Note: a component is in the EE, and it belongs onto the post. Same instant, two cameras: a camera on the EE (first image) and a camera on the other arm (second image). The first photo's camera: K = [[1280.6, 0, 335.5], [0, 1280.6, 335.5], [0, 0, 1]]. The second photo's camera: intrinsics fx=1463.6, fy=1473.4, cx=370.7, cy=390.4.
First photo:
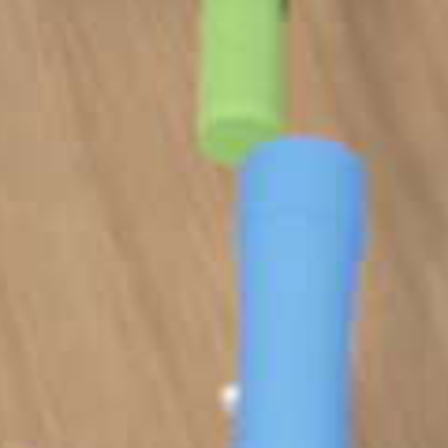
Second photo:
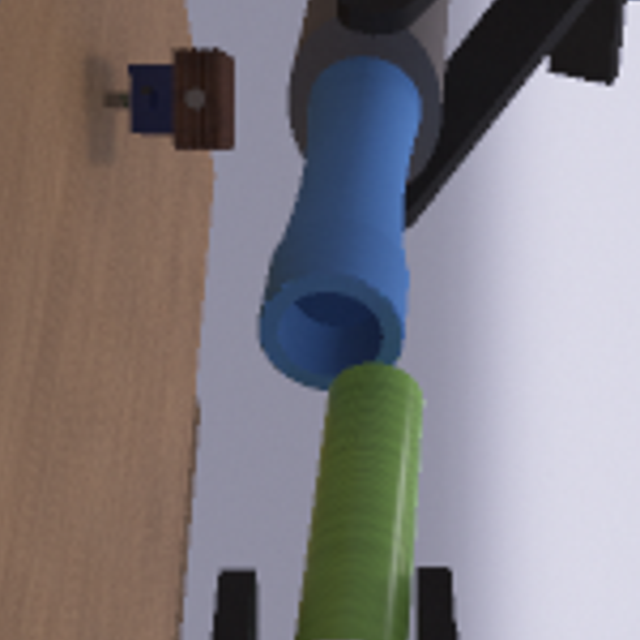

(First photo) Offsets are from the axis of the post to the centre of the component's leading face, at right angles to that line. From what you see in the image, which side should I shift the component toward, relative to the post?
The left
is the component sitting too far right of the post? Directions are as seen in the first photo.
yes
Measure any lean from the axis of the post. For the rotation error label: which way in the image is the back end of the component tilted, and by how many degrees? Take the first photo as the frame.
Left, 3°
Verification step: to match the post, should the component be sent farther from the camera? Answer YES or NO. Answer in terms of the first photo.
NO
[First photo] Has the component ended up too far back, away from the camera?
Yes
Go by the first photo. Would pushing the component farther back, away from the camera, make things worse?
Yes
